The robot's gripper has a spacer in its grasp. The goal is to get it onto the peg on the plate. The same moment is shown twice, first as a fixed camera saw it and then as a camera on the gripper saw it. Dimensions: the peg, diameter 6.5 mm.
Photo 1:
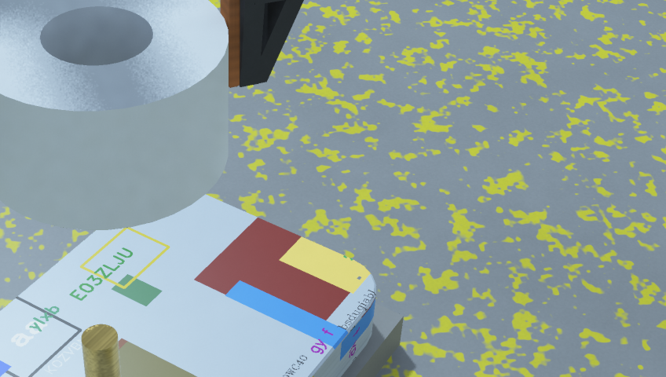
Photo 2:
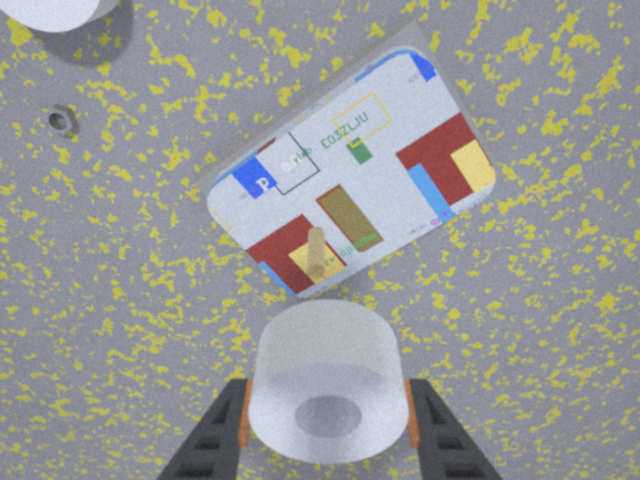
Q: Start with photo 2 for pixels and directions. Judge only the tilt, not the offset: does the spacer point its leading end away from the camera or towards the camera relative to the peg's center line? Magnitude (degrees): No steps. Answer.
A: 0°
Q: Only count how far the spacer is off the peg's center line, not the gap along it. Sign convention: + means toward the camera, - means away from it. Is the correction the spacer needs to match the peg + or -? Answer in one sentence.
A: The correction is -.
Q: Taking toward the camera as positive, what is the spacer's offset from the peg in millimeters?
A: 1.7 mm
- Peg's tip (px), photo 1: (99, 337)
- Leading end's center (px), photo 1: (106, 151)
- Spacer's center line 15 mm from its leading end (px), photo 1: (99, 72)
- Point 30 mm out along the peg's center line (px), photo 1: (87, 208)
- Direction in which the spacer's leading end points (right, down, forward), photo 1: [-0.06, 0.78, 0.63]
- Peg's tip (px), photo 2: (315, 271)
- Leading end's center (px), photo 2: (328, 351)
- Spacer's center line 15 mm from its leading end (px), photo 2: (328, 395)
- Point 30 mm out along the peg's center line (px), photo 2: (313, 331)
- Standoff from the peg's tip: 39.5 mm
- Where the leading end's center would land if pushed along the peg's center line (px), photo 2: (327, 267)
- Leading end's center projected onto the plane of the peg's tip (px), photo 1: (120, 324)
